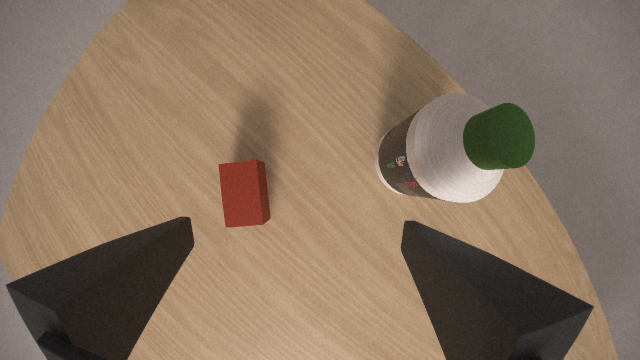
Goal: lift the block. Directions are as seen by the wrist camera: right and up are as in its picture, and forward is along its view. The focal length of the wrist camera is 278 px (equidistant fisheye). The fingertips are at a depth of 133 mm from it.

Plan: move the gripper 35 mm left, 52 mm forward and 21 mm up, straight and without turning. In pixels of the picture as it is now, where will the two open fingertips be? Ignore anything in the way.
(180, 187) and (329, 189)

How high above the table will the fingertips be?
52 mm

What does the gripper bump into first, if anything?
Nothing
